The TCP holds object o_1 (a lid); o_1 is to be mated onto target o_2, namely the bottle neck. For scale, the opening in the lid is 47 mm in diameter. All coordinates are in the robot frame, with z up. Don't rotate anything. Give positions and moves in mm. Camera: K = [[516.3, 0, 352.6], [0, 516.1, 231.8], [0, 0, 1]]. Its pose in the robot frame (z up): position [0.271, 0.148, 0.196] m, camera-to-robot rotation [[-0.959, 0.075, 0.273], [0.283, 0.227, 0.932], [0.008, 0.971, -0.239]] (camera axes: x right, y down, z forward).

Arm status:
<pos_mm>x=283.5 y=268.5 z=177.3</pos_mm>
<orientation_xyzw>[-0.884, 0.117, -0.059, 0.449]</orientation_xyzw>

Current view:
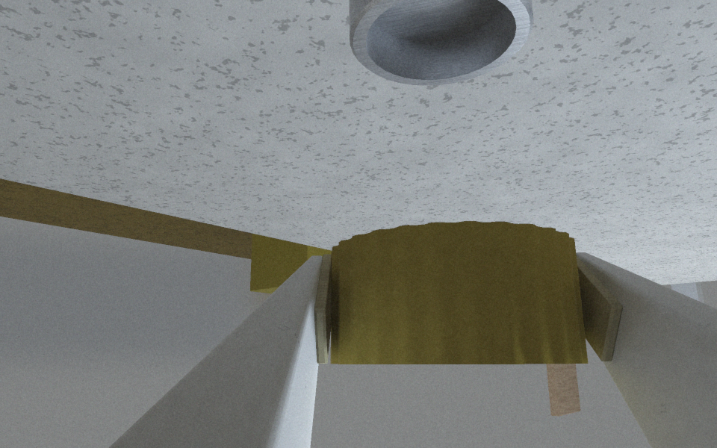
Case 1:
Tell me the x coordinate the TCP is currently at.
283.5 mm
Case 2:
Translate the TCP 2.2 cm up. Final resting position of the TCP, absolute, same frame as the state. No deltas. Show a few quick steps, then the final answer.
Now at x=283.5 y=268.5 z=177.3
Move by x=0.0 y=0.0 z=22.0
x: 283.5 + 0.0 = 283.5
y: 268.5 + 0.0 = 268.5
z: 177.3 + 22.0 = 199.3
Answer: x=283.5 y=268.5 z=199.3
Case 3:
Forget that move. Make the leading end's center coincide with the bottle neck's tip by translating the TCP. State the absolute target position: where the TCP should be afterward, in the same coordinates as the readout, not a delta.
x=283.0 y=268.5 z=123.5
